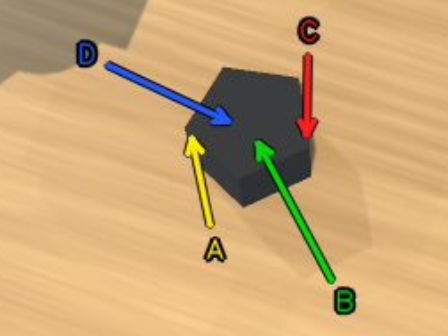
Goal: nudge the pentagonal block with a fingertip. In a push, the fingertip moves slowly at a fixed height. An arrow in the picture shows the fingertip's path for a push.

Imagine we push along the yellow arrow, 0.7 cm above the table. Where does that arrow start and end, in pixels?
From (210, 225) to (191, 138)

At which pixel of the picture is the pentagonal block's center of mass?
(253, 135)

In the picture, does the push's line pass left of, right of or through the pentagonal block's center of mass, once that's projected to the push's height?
Left of it

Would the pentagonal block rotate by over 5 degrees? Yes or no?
Yes
